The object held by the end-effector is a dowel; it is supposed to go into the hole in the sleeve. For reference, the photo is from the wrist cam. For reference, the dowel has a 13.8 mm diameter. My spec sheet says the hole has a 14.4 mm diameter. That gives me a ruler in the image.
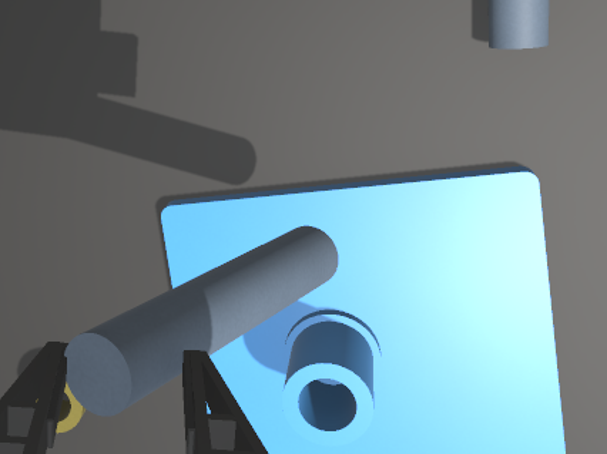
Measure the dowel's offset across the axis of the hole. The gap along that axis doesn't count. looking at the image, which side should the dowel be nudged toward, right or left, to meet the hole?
right

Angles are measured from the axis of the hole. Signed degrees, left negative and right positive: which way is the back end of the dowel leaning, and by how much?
-21.3°

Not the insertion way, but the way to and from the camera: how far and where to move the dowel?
43 mm farther from the camera
